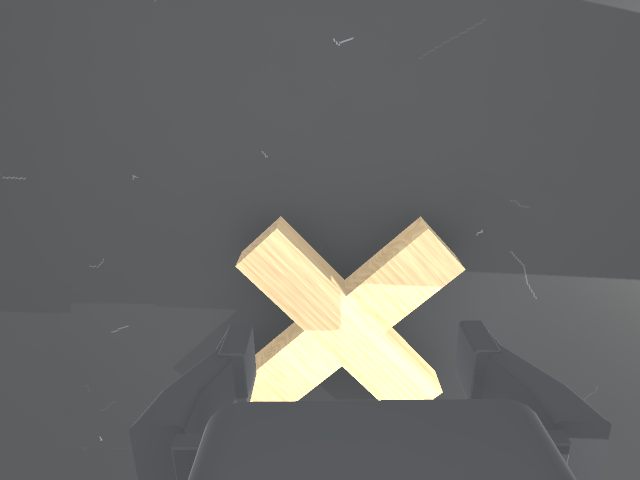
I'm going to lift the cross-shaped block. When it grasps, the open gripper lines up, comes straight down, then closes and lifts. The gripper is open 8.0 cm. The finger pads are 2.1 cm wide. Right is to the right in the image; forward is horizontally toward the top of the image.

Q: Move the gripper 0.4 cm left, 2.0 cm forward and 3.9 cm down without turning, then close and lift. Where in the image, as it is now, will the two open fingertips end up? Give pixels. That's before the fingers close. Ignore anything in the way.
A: [256, 266] and [430, 263]

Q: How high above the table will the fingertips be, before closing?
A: 0.9 cm

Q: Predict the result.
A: A finger hits the cross-shaped block on the way in.

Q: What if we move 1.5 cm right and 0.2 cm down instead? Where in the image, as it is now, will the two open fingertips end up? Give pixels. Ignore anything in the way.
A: [292, 346] and [492, 344]

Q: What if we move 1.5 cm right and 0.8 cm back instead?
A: [292, 367] and [490, 364]

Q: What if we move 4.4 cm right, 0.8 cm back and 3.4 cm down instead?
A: [358, 325] and [529, 323]

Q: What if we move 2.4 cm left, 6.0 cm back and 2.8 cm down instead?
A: [219, 424] and [380, 422]
